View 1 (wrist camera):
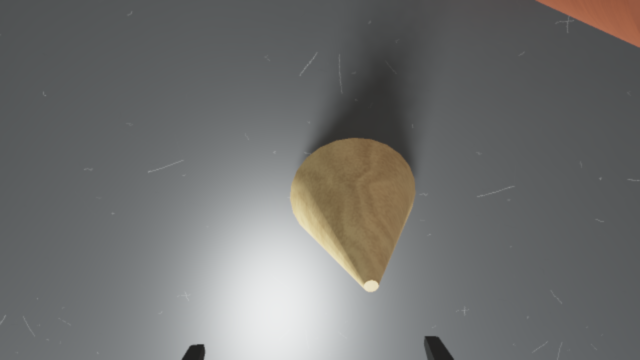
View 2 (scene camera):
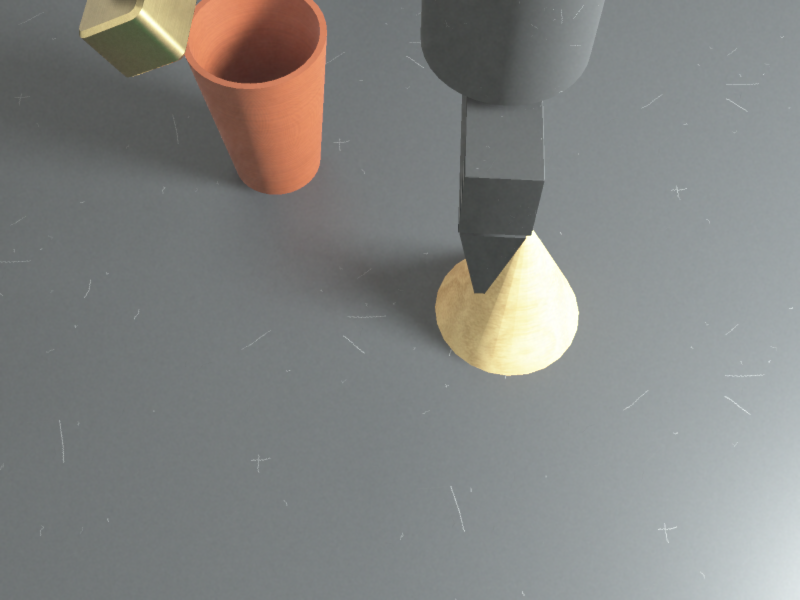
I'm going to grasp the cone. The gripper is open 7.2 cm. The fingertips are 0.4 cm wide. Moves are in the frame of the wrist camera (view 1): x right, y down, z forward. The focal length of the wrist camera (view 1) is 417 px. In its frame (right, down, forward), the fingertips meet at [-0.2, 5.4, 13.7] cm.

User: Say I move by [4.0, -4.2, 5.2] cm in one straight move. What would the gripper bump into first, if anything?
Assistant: Nothing

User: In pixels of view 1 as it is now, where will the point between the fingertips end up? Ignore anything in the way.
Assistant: [405, 206]

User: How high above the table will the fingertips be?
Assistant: 7.5 cm

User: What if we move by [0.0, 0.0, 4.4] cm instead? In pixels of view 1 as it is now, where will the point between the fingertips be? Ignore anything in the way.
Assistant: [316, 303]

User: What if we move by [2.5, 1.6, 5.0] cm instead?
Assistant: [372, 334]

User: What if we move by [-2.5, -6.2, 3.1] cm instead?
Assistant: [254, 158]

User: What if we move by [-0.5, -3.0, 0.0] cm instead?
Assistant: [300, 251]

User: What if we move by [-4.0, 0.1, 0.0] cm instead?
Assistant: [193, 348]

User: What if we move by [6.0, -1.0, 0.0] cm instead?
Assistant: [499, 314]
